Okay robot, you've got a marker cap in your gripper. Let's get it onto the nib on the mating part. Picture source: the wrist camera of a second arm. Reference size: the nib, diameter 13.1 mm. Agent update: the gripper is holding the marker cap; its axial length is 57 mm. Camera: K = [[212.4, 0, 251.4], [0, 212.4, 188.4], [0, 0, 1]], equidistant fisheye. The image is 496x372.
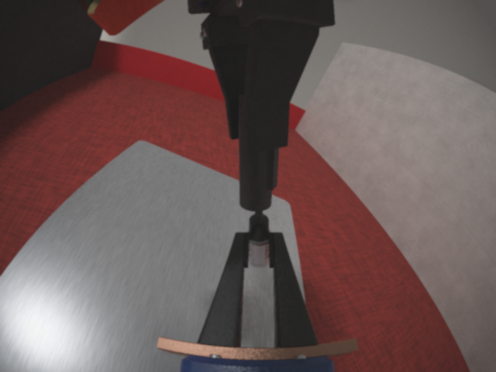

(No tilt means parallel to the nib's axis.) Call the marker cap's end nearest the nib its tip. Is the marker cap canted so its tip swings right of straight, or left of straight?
Left
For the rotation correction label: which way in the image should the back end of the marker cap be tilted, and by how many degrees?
Left, 2°
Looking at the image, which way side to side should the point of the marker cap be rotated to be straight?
Right
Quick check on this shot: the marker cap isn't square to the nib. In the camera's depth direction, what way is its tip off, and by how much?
Toward the camera, 12°
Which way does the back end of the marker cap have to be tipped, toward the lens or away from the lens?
Toward the lens
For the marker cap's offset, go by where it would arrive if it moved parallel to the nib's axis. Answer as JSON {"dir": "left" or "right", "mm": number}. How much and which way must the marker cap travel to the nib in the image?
{"dir": "right", "mm": 1.7}
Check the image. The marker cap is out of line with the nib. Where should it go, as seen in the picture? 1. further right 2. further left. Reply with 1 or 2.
1
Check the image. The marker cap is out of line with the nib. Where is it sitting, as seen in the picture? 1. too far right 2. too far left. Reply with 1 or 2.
2
